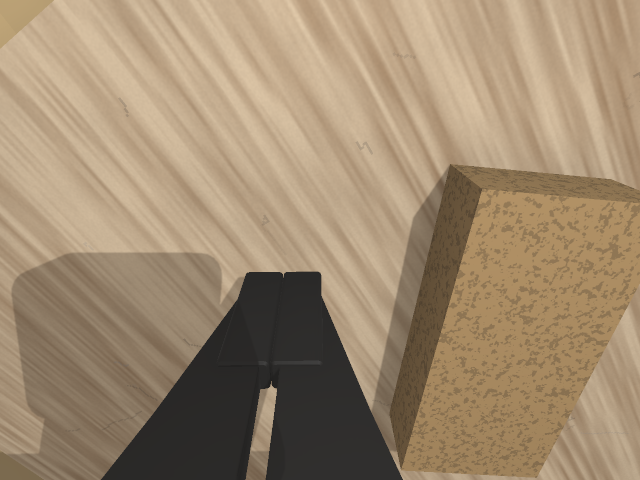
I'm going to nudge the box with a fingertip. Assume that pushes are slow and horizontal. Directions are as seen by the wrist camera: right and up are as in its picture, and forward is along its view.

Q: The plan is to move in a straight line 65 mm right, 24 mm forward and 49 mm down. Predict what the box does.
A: It slides, and turns counterclockwise by about 35° (seen from above).
